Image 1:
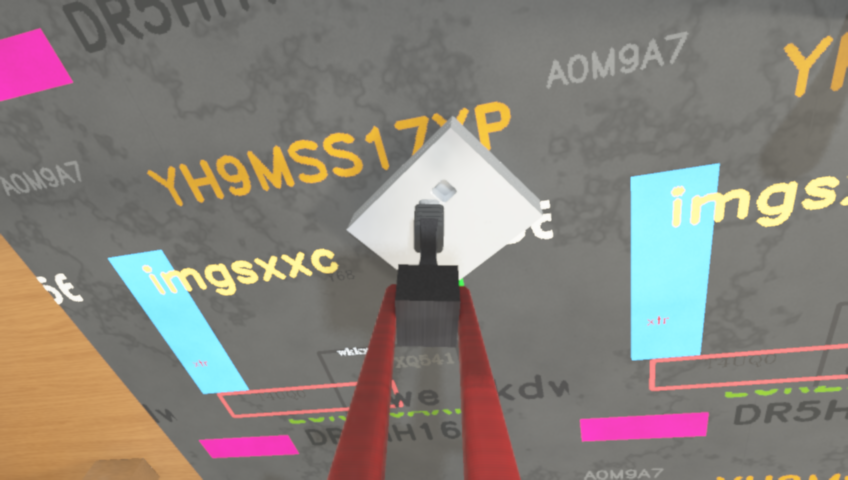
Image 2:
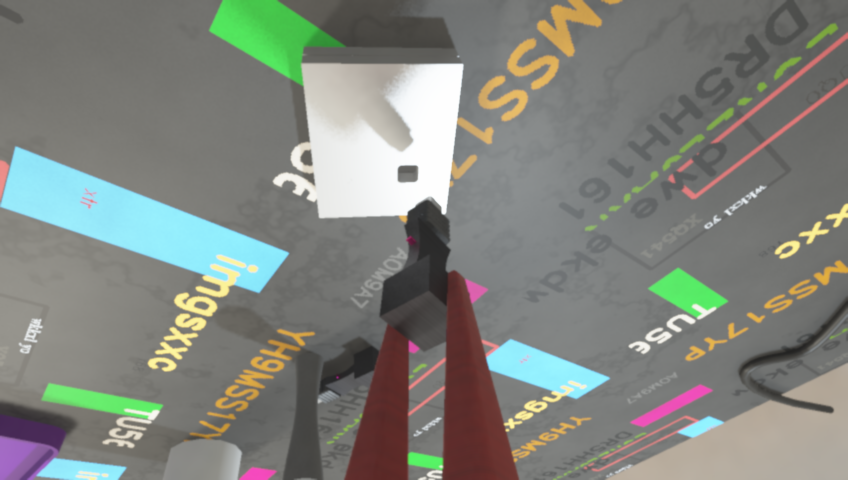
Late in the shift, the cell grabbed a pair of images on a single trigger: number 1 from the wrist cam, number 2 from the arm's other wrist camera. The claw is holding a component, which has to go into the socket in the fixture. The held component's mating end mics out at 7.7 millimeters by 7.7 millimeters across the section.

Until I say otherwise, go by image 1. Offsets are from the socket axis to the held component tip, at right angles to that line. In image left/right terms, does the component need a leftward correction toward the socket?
No
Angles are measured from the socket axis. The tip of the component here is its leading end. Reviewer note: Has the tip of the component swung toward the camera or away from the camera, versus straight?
The tip has swung 7° toward the camera.
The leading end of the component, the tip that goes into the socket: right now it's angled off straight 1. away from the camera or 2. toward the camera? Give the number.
2
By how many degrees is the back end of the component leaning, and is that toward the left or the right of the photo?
6°, toward the right.
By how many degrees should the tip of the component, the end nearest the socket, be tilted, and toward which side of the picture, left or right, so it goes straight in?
6° to the right
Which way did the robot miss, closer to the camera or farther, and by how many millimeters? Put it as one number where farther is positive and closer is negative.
-3 mm
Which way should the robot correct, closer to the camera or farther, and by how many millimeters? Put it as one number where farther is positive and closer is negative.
+3 mm
